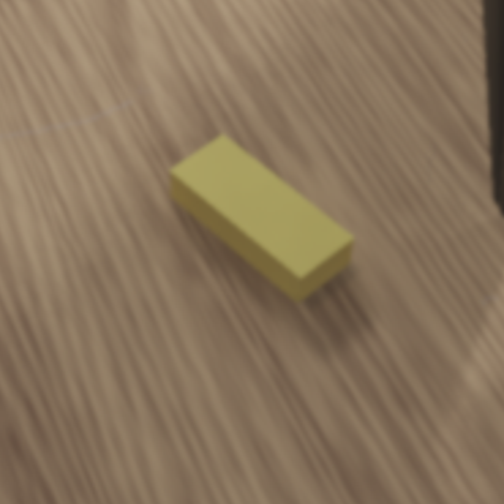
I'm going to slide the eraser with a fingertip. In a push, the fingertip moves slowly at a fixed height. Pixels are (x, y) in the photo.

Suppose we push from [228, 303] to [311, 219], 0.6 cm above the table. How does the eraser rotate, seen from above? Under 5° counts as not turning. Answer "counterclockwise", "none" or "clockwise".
counterclockwise
